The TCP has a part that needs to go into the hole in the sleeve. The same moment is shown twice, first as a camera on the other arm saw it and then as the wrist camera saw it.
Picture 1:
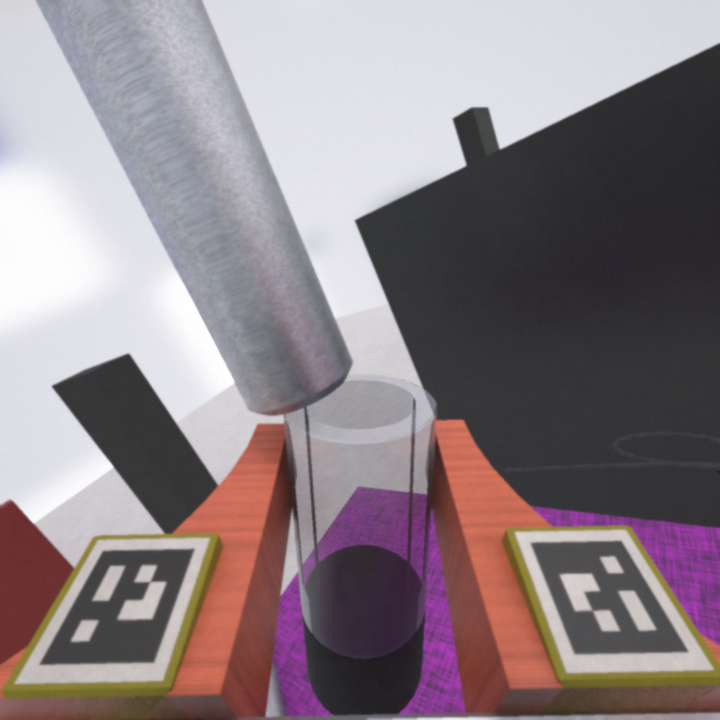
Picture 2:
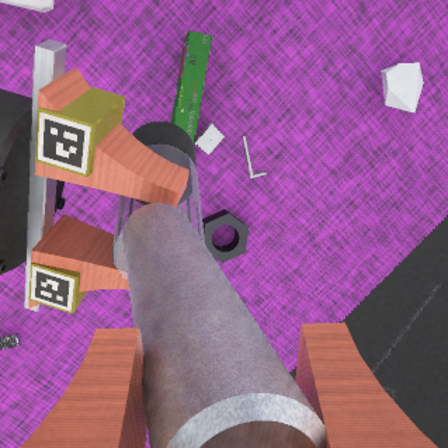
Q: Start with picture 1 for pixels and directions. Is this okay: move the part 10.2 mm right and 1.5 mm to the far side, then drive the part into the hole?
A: Not yet. Tilt the part's rear end 20° right and 5° to the near side, pivoting on its tip. Then make that move, and slide it straight in.
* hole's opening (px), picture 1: (360, 401)
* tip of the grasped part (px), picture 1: (305, 391)
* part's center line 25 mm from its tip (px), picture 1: (244, 261)
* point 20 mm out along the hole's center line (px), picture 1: (358, 297)
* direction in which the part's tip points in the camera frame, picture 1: [0.37, 0.89, 0.26]
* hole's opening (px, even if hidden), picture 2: (159, 255)
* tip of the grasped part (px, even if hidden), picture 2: (157, 235)
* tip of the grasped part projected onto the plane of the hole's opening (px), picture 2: (157, 228)
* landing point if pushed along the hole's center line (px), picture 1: (306, 407)
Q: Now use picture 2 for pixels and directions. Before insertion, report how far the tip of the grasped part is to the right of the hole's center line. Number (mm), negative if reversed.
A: -0.7
